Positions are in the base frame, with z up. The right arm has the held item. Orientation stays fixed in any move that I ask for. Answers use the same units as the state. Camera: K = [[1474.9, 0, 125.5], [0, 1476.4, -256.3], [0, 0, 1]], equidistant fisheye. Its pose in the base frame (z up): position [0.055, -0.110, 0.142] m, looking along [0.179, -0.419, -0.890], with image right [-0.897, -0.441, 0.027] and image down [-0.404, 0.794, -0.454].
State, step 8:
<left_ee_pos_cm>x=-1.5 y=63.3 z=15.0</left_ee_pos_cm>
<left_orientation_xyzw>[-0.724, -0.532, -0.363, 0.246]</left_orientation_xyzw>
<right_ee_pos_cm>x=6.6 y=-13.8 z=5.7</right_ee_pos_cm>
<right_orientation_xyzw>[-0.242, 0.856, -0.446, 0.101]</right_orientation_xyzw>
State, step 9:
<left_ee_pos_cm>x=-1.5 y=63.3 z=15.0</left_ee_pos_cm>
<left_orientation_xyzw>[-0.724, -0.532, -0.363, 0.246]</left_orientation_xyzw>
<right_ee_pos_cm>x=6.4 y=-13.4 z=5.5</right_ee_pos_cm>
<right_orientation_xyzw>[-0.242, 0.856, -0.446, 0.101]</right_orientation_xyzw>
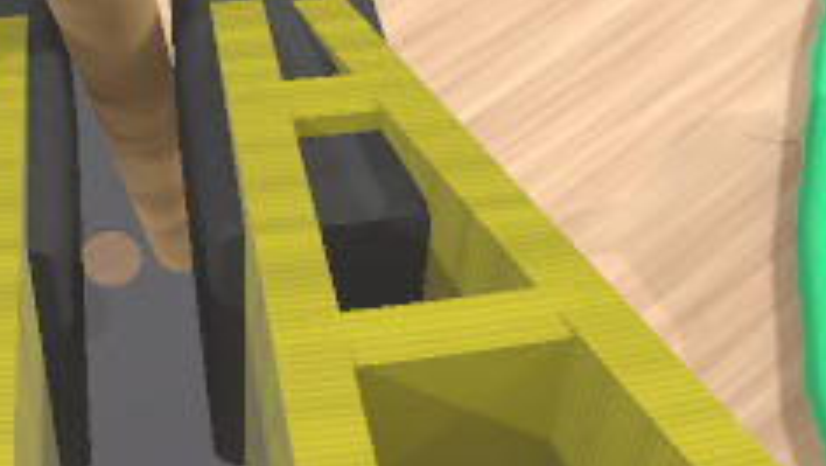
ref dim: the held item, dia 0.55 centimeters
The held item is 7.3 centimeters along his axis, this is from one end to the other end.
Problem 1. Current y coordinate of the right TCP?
-13.4
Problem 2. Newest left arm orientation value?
[-0.724, -0.532, -0.363, 0.246]
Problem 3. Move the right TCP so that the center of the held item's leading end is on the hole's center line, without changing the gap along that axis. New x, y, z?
x=7.0 y=-13.1 z=5.5
